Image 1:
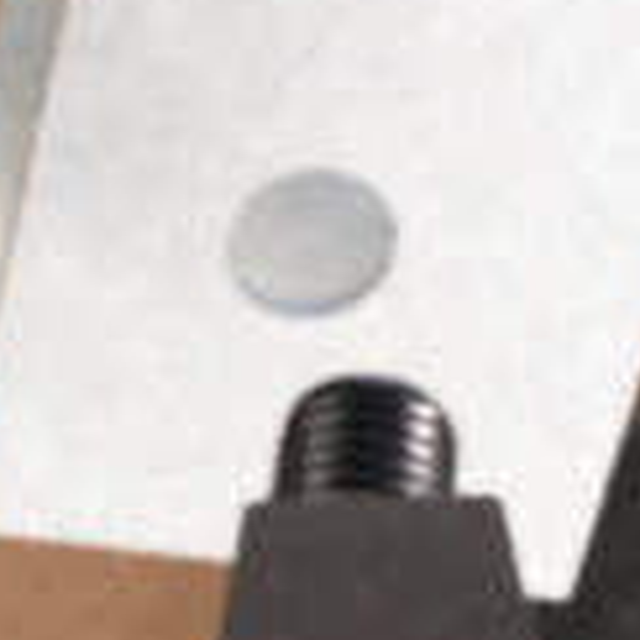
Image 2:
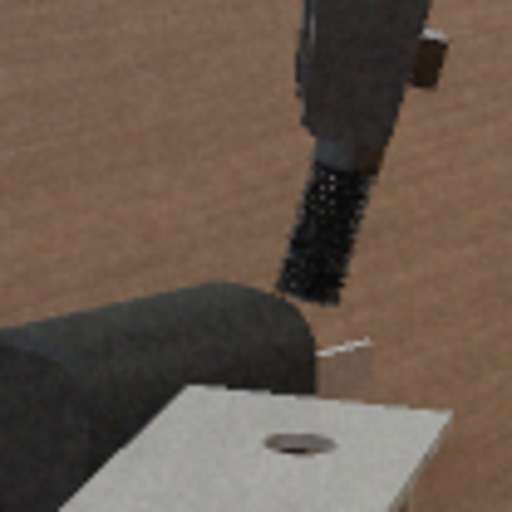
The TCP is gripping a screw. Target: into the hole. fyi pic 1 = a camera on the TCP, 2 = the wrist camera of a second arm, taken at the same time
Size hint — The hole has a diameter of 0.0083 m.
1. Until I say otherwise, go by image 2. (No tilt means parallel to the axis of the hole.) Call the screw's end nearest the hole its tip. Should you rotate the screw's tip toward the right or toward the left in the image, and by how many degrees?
Toward the right, 14°

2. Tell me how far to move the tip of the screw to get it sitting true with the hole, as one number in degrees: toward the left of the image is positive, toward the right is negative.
-14°

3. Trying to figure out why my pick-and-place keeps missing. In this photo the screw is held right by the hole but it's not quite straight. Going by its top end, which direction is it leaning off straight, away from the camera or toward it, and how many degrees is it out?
Away from the camera, 6°

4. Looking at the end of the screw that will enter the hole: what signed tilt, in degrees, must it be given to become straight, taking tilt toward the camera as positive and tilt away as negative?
-6°
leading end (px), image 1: (369, 439)
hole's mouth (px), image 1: (311, 245)
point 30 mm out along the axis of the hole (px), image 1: (419, 618)
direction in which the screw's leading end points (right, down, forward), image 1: [0.07, -0.58, 0.81]
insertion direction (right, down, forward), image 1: [-0.17, -0.50, 0.85]
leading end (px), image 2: (305, 297)
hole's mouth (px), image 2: (299, 443)
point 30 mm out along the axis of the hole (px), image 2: (311, 180)
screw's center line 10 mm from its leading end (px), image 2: (331, 210)
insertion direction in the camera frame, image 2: [-0.06, 0.96, 0.28]
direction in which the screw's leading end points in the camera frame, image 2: [-0.28, 0.94, 0.17]
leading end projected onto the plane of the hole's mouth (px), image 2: (299, 444)
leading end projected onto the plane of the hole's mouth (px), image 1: (313, 244)
